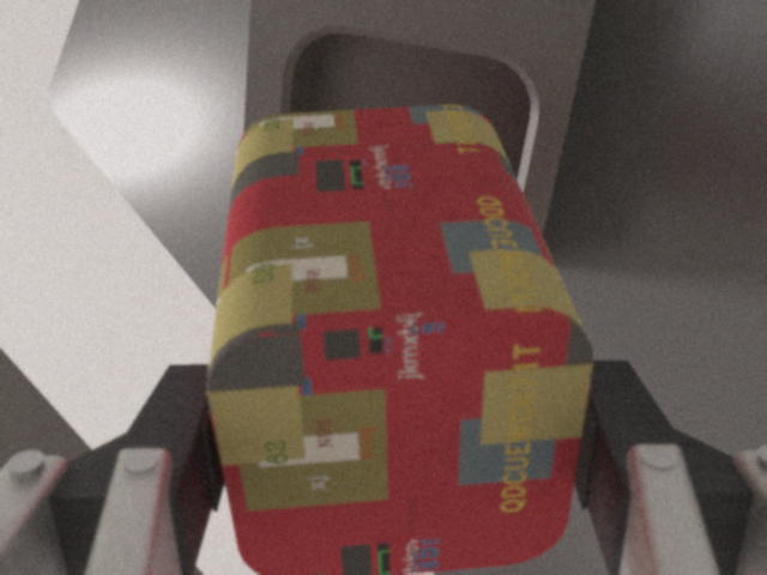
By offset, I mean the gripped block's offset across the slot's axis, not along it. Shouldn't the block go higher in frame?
Yes

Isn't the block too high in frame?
No

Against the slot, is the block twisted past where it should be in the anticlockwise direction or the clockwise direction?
anticlockwise

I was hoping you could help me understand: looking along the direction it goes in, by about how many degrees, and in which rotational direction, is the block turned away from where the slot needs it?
8° counterclockwise

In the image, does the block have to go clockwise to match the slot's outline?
Yes.

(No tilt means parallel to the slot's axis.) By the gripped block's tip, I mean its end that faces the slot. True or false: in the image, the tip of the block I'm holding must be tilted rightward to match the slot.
True

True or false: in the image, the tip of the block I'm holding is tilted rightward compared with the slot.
False

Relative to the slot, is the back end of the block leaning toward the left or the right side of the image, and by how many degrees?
Toward the right side, 16 degrees

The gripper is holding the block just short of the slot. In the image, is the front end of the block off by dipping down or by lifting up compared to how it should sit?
up

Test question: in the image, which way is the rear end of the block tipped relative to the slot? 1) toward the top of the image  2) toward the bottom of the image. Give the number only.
2
